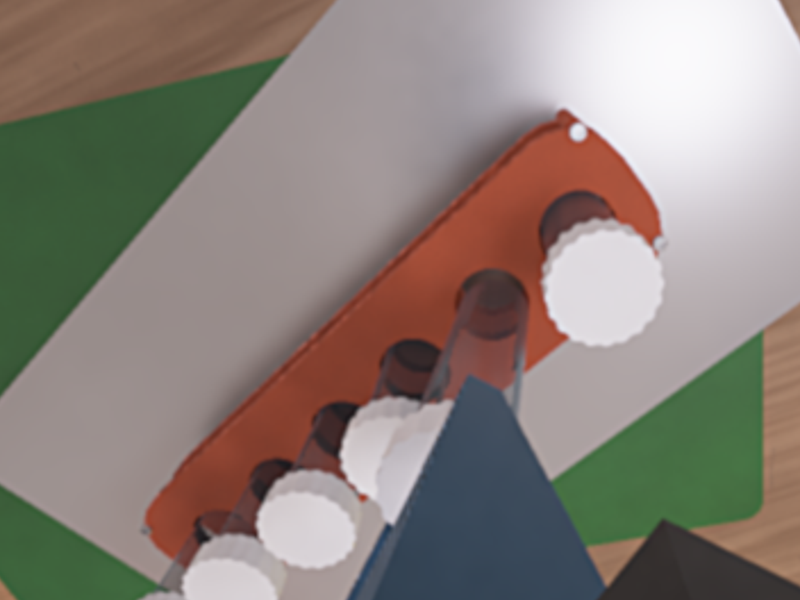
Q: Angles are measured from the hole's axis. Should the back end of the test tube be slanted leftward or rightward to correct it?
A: It should be slanted rightward.
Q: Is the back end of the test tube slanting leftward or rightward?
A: It slants leftward.
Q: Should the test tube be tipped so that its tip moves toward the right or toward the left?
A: Its tip should move toward the left.
